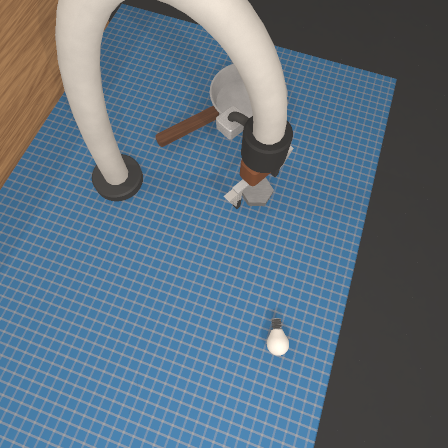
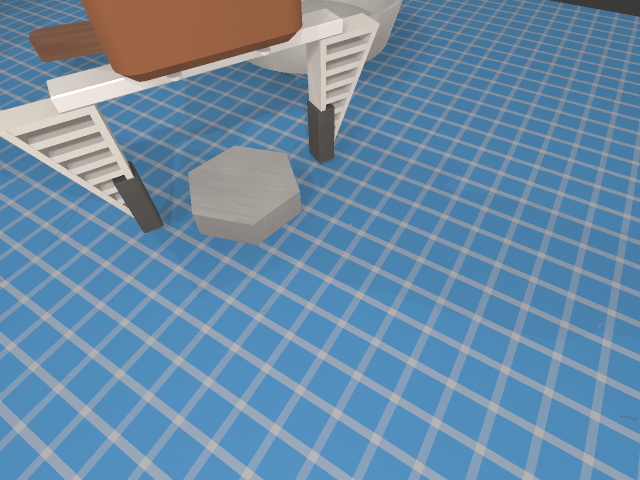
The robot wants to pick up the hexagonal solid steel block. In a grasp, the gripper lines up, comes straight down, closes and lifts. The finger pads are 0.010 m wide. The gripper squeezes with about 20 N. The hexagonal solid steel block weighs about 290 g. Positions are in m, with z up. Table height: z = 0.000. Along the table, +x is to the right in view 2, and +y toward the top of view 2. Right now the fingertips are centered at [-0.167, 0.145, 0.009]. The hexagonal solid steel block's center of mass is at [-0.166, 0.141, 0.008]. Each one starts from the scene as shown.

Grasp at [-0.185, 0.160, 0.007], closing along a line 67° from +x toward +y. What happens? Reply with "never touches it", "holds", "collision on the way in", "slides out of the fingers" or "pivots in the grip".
slides out of the fingers

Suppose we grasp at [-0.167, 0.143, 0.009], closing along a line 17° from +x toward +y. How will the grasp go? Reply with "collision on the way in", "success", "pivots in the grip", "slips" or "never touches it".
success

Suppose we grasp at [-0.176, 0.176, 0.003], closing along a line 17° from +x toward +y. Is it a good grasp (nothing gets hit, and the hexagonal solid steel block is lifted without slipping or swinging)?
No

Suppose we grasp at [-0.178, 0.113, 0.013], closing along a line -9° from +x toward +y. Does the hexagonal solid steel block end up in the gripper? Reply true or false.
false

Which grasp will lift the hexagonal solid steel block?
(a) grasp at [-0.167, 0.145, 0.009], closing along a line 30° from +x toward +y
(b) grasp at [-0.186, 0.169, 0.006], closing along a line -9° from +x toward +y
(a)

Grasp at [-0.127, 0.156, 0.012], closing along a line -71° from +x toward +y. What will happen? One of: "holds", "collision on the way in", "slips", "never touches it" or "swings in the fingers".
never touches it
